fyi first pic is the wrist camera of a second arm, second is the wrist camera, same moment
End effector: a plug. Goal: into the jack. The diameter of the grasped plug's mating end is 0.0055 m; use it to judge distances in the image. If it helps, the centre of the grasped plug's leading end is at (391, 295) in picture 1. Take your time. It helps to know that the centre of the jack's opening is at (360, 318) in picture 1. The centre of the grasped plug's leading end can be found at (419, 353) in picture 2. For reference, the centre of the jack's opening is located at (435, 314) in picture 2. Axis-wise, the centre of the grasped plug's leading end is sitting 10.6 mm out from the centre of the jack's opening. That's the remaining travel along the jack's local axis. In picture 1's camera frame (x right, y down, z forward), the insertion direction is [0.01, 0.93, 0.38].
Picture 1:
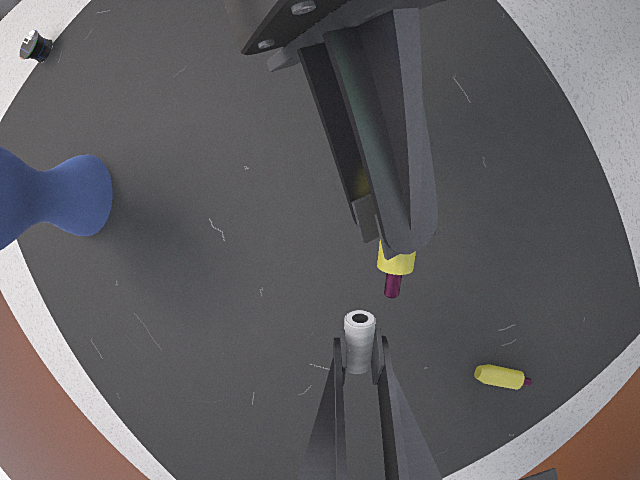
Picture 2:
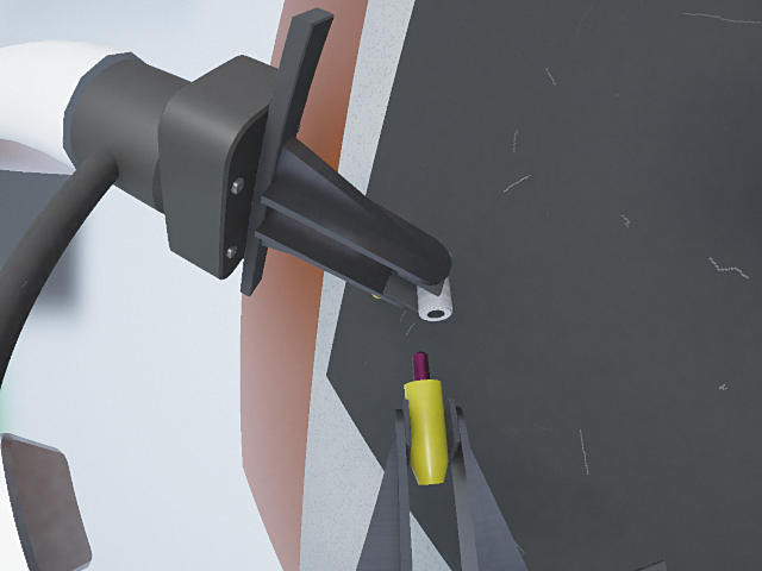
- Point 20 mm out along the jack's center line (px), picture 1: (363, 270)
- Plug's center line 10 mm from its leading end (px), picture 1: (394, 270)
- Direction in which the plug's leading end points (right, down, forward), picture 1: [-0.04, 0.95, 0.31]
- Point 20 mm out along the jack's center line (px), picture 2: (440, 370)
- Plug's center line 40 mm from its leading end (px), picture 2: (430, 469)
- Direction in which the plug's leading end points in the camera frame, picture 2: [-0.06, -0.89, 0.46]
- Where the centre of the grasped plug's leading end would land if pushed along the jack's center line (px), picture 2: (417, 325)
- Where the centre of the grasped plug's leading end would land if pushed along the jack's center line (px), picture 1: (388, 320)

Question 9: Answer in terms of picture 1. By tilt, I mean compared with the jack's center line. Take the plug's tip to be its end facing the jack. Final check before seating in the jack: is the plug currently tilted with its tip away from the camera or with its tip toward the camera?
It is tilted with its tip 4° toward the camera.

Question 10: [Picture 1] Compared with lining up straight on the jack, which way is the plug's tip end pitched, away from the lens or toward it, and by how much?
Toward the lens, 4°
